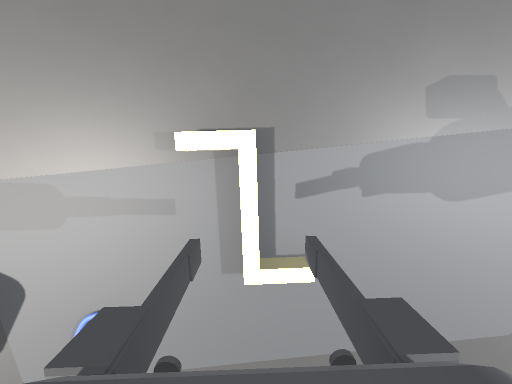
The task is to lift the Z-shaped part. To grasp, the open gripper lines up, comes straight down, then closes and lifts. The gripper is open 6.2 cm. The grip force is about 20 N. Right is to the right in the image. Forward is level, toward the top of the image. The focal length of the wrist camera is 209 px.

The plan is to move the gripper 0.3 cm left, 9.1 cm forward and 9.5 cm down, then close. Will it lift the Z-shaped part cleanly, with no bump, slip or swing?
No
